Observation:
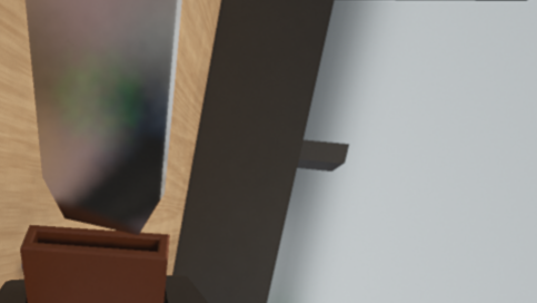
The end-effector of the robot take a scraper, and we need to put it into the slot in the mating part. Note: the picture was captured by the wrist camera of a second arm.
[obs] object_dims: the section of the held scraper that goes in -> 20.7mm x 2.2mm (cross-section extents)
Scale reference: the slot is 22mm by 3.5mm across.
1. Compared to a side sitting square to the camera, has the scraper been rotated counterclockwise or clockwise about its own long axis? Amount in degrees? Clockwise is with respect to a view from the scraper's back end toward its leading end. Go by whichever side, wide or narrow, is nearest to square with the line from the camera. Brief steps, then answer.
Across its leading end, its midline runs from (65, 217) to (139, 233)
Square to the camera, that would run from (62, 225) to (141, 224)
So it's rolled about 22° clockwise
Answer: 22° clockwise

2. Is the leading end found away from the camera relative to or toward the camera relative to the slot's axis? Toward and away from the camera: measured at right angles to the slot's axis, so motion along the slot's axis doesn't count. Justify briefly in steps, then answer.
Leading end at (101, 225), slot at (95, 240)
Gap along the axis ≈ 2.1 mm
Pushed straight in, it lands at (101, 235)
Its miss has a component of 4.8 px away from the camera
Scale that way ≈ 3.44 px/mm
Offset = 4.8 / 3.44 = 1.4 mm
Answer: away

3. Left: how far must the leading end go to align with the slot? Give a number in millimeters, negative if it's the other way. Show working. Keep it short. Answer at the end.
Leading end at (101, 225), slot at (95, 240)
Gap along the axis ≈ 2.1 mm
Pushed straight in, it lands at (101, 235)
Its miss has a component of 6.8 px right
Scale that way ≈ 5.68 px/mm
Offset = 6.8 / 5.68 = 1.2 mm
Answer: 1.2

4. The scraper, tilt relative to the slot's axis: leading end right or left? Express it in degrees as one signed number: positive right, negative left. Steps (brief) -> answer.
Leading end at (101, 225)
30 mm back along its center line: (100, 41)
If it were straight, that would be at (100, 41)
The difference has a component of 0.0 px right
At about 7.47 px/mm, that's 0.0 / 7.47 = 0.0 mm
Its back end leans asin(0.0 / 30) = 0° that way
Answer: 0

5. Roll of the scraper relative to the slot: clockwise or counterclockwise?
clockwise

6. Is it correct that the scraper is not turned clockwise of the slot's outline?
No
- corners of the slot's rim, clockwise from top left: (36, 229), (159, 238), (157, 251), (31, 241)
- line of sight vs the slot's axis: 53°
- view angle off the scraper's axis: 54°
